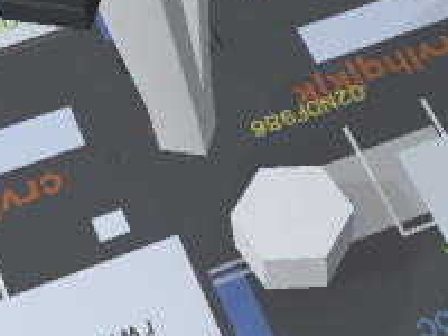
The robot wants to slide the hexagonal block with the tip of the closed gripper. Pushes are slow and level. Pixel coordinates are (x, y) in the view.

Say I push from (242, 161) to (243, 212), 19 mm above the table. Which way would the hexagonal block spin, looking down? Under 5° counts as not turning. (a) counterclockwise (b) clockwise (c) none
a
